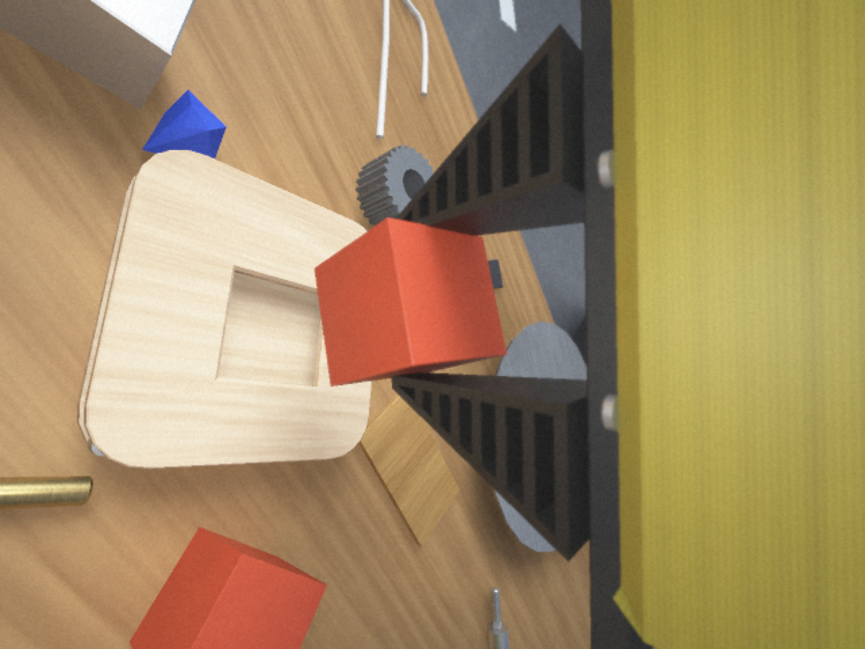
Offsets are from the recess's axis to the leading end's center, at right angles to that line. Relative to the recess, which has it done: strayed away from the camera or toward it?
away
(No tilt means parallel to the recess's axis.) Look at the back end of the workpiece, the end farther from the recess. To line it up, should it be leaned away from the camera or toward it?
Away
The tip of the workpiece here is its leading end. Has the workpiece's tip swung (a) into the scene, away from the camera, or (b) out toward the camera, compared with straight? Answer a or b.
a
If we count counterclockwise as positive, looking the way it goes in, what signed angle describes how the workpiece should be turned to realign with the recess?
-11°
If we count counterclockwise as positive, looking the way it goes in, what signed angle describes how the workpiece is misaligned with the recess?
11°
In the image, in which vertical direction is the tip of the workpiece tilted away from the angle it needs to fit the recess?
Down
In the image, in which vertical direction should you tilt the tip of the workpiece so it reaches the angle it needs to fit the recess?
Up
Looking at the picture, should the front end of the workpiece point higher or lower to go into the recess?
higher
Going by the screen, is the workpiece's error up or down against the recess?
The error is down on the screen.
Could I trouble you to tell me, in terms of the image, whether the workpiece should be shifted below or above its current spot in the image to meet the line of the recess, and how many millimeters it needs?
Above, 2.5 mm
